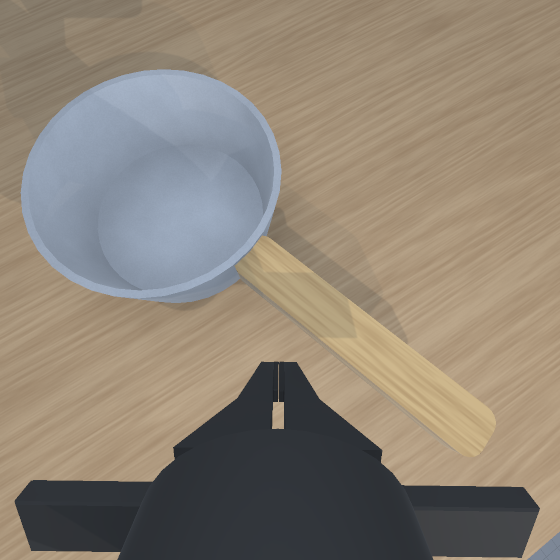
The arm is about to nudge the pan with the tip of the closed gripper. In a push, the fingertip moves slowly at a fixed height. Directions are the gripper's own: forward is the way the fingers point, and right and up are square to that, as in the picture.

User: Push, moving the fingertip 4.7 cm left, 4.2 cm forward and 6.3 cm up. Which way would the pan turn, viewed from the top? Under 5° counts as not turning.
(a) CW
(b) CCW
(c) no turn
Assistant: c
